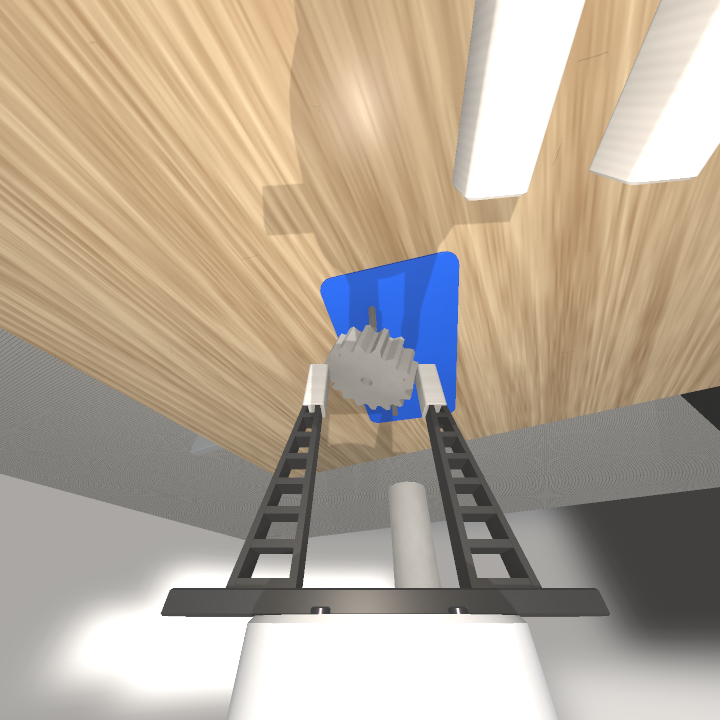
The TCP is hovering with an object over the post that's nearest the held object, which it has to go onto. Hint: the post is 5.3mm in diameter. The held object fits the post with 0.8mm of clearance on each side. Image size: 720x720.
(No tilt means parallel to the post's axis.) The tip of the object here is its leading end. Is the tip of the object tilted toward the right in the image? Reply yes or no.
yes

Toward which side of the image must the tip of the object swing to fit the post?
Left

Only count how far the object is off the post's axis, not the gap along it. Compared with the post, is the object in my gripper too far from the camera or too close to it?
It's too close to the camera.

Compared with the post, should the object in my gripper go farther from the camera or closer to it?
It should go farther from the camera.

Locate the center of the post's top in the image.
(373, 329)

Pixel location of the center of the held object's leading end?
(375, 360)

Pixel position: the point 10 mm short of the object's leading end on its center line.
(370, 371)

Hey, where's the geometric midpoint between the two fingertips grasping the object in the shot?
(372, 371)

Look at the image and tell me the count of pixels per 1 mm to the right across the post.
1.4

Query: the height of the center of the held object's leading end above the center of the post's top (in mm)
35.0

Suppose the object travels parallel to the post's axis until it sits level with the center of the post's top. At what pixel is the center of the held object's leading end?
(373, 325)
